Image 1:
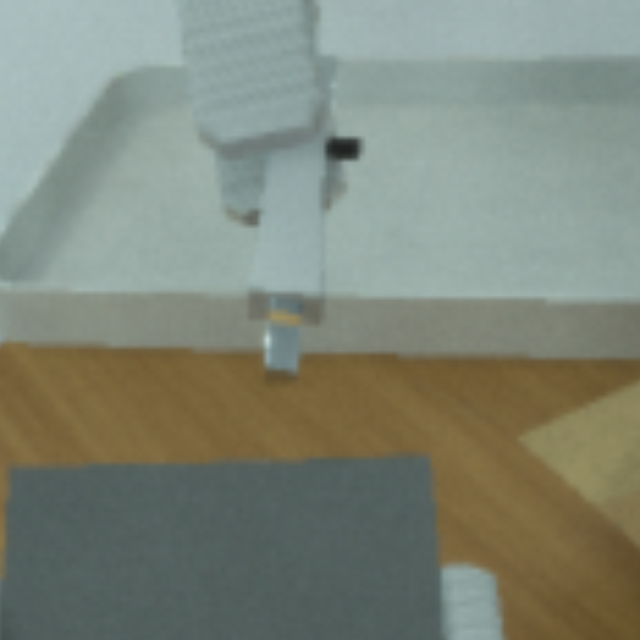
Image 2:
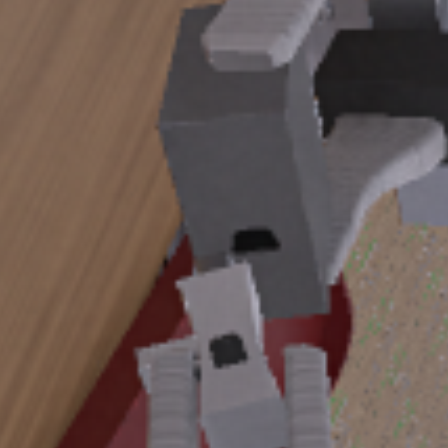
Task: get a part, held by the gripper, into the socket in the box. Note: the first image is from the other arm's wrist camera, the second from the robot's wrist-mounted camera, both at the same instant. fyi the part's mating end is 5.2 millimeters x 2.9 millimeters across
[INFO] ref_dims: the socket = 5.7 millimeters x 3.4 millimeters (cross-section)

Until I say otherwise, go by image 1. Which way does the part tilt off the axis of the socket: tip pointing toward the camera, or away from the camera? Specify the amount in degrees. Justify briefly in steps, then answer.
Tip at [280, 377]
20 mm back along its center line: [295, 159]
If it were straight, that would be at [273, 184]
The difference has a component of 29.8 px toward the camera
At about 6.7 px/mm, that's 29.8 / 6.7 = 4.4 mm
Its back end leans asin(4.4 / 20) = 13° that way, so its tip points away from the camera
Final answer: 13° away

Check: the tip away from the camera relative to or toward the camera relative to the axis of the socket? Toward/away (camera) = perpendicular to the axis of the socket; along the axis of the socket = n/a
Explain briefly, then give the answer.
Image 1: tip at [280, 377], socket at [191, 500]
Image 2: tip at [213, 264], socket at [254, 241]
Let g be the gap along the axis, d the offset away from image 1's camera, and s the offset to the right in image 1
s ≈ 7.4 mm
In image 1 it looks 10.3 mm out along the axis: 0.91 g - 0.43 d + 0.01 s = 10.3
In image 2 it looks -4.3 mm across the axis (right is positive): -0.96 d - 0.27 s = -4.3
Solving: g = 12.4 mm, d = 2.4 mm
Final answer: Away

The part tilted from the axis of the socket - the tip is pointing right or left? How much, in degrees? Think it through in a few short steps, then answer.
Tip at [280, 377]
20 mm back along its center line: [295, 159]
If it were straight, that would be at [273, 184]
The difference has a component of 20.7 px right
At about 11.18 px/mm, that's 20.7 / 11.18 = 1.9 mm
Its back end leans asin(1.9 / 20) = 5° that way, so its tip points left
Final answer: 5° left
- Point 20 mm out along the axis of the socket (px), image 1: [190, 287]
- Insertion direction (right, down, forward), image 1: [0.02, 0.82, -0.58]
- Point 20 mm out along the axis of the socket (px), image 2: [243, 357]
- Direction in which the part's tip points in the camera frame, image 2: [-0.13, -0.40, 0.91]
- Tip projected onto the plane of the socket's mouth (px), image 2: [221, 195]
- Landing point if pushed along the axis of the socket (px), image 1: [285, 511]

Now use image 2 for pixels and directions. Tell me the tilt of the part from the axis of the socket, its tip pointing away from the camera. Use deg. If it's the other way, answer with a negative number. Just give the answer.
9

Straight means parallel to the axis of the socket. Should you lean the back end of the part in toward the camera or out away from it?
away

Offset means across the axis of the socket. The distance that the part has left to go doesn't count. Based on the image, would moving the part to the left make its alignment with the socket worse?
Yes
